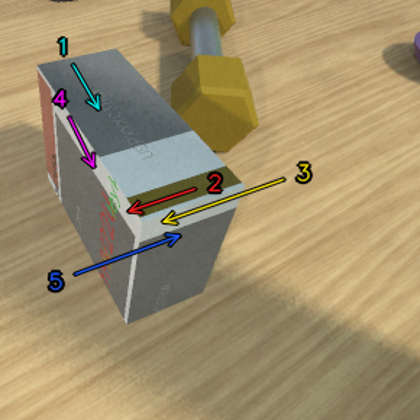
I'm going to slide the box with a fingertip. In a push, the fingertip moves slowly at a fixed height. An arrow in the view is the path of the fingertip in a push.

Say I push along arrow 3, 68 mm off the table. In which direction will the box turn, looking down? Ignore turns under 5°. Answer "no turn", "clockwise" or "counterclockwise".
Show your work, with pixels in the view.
The push goes from (283, 179) to (163, 221).
In the view, it goes mostly left.
The center of mass is at (121, 180). Projected to the push's height, it's at (125, 133).
The push's line passes below the center of mass.
Pushing left, below the center of mass, turns it clockwise.
Answer: clockwise
